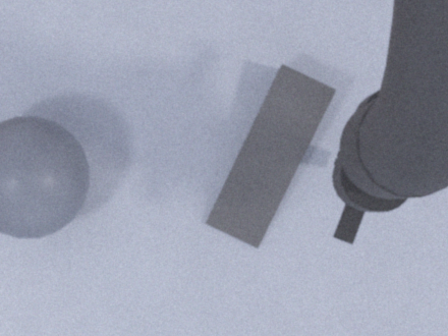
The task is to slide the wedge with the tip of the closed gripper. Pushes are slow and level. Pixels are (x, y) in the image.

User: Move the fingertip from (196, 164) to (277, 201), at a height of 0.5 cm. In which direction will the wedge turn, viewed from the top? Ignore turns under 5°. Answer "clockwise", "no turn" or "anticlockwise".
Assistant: anticlockwise
